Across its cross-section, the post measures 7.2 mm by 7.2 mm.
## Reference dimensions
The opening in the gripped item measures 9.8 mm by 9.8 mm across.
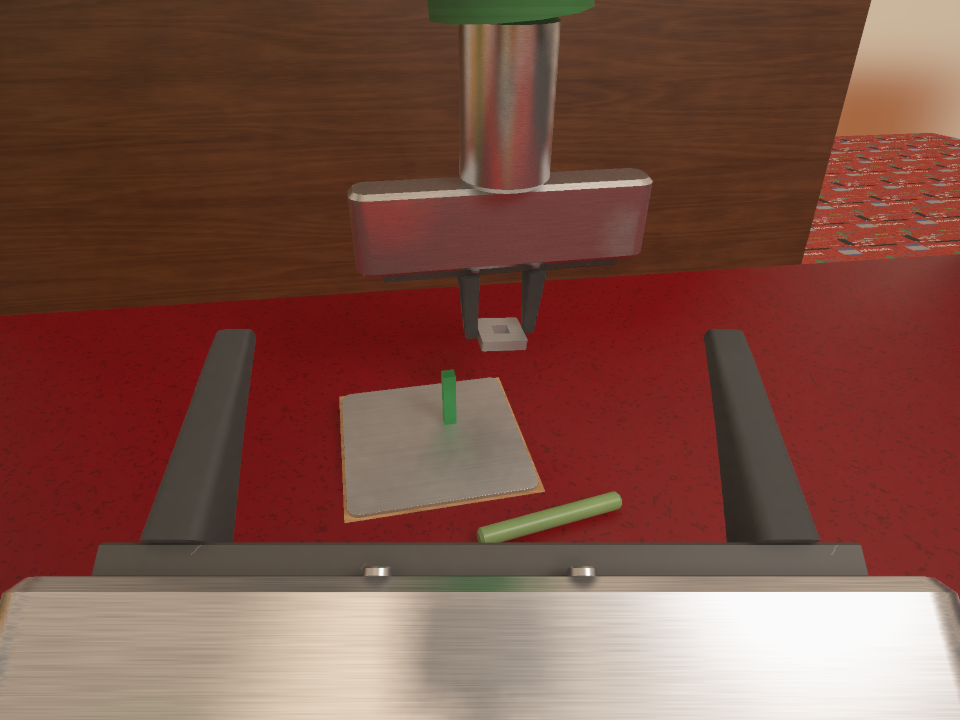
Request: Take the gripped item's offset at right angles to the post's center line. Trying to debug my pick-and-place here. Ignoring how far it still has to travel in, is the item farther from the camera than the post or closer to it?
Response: Farther
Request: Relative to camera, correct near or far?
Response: Near
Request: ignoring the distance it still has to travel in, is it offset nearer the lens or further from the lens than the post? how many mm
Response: further from the lens, 30.1 mm
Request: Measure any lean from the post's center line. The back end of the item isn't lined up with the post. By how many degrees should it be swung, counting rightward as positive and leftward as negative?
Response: -5°
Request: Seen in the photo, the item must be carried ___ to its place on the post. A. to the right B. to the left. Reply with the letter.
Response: B
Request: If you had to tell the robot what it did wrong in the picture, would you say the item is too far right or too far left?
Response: I'd say it's too far right.
